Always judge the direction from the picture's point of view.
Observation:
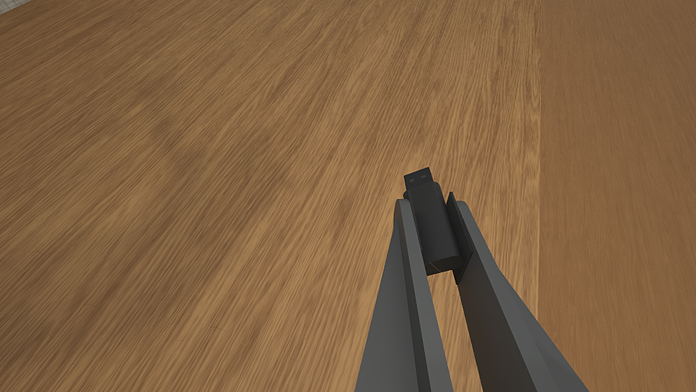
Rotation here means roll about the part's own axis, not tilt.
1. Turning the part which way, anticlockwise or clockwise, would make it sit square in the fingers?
Clockwise
